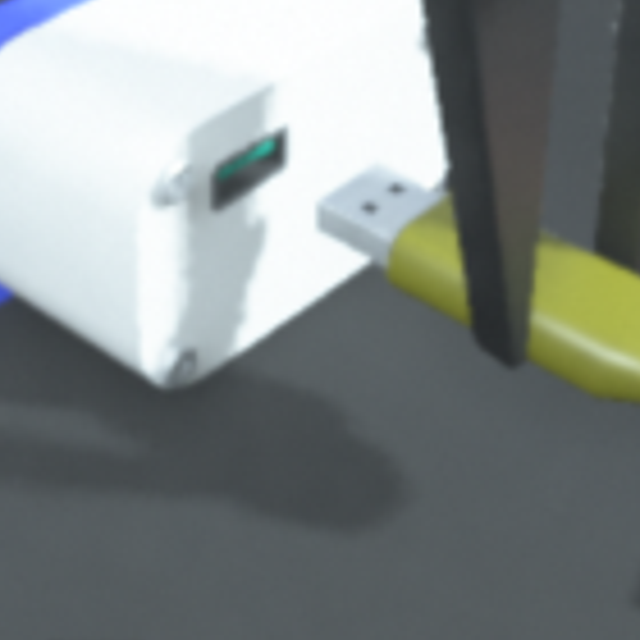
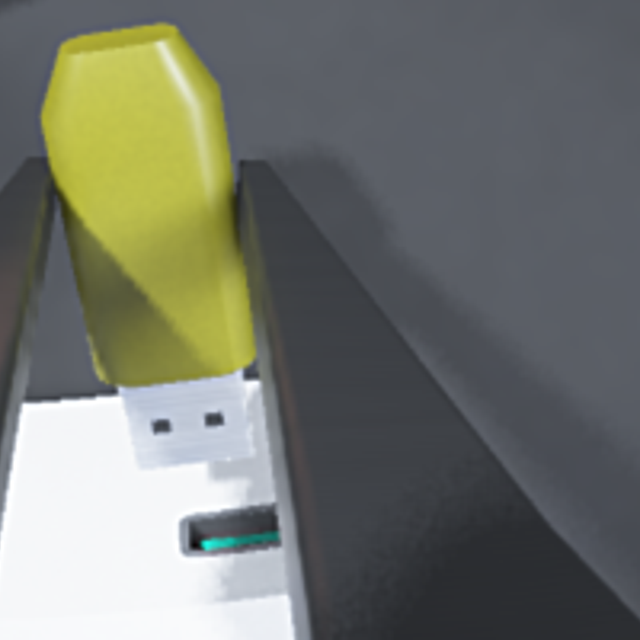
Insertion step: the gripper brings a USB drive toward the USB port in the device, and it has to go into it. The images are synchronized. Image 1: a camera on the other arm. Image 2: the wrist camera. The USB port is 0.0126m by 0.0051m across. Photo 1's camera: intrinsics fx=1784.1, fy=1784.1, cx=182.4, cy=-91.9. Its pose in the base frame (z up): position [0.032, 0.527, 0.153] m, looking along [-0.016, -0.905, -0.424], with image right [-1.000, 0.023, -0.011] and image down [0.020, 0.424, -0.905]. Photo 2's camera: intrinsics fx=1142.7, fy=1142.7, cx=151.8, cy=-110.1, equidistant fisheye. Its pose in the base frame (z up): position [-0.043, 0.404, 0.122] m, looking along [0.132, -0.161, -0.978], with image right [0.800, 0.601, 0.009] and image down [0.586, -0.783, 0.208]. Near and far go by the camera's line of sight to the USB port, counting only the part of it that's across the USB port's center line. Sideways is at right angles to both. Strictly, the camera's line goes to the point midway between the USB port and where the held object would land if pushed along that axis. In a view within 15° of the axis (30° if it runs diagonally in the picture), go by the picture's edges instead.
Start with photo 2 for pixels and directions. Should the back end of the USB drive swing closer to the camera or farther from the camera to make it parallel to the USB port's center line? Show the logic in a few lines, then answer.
If it were straight, the USB drive would be seen about 50° from end-on
It's seen about 52° from end-on
Its back end leans 52 - 50 = 2° farther from the camera, so its leading end points closer to the camera
Answer: Closer
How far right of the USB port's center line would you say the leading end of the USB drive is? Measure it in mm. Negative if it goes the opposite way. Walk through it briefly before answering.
Leading end at [195, 452], USB port at [246, 529]
Gap along the axis ≈ 11.7 mm
Pushed straight in, it lands at [207, 530]
Its miss has a component of 38.8 px left
Scale that way ≈ 9.25 px/mm
Offset = 38.8 / 9.25 = 4.2 mm
Answer: -4.2
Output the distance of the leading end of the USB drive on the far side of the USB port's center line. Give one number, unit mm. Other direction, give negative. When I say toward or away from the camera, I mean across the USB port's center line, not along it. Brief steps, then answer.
Photo 2: leading end at [195, 452], USB port at [246, 529]
Photo 1: leading end at [344, 194], USB port at [251, 167]
Let g be the gap along the axis, d the offset away from photo 2's camera, and s the offset to the right in photo 2
s ≈ -4.2 mm
In photo 2 it looks 8.8 mm out along the axis: 0.72 g + 0.7 d + 0.02 s = 8.8
In photo 1 it looks -2.3 mm across the axis (down is positive): 0.73 d + 0.69 s = -2.3
Solving: g = 11.5 mm, d = 0.8 mm
Answer: 0.8
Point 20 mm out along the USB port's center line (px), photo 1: [376, 232]
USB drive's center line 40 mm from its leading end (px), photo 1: [632, 344]
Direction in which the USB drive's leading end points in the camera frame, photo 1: [-0.74, -0.32, 0.60]
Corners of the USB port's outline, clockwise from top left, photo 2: [187, 520], [302, 506], [307, 537], [189, 552]
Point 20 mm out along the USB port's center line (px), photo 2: [228, 390]
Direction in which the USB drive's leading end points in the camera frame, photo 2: [0.16, 0.97, 0.16]
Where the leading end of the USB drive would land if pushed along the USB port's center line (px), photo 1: [273, 158]
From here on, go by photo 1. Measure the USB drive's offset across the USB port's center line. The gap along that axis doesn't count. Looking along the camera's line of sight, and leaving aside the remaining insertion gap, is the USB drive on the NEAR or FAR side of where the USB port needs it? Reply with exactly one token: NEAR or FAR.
FAR
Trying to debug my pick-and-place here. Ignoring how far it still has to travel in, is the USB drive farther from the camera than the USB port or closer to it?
Farther
